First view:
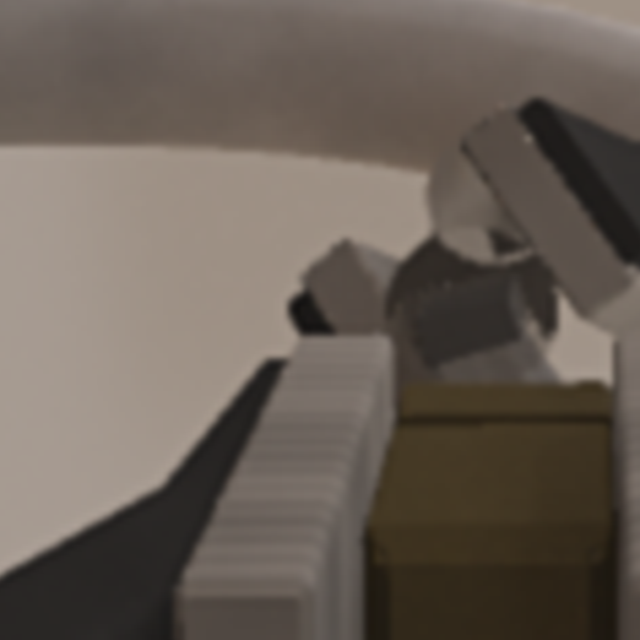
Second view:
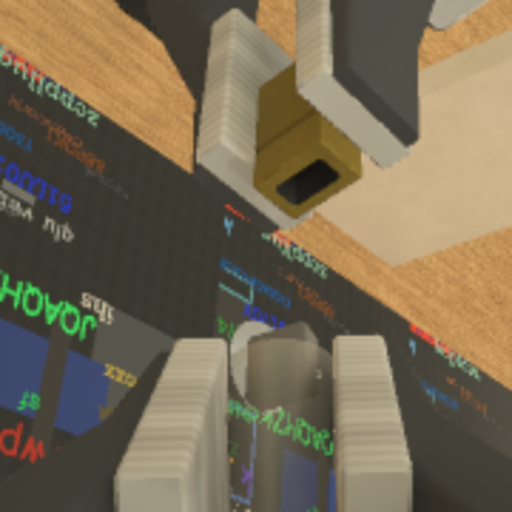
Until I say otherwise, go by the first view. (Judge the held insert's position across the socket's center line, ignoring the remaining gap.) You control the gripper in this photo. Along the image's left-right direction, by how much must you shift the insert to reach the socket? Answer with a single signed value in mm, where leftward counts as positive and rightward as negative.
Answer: -4.0 mm
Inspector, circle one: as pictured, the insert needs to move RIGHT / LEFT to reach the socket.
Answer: Right
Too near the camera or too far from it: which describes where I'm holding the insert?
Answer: Too far from it.
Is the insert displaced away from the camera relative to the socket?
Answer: Yes
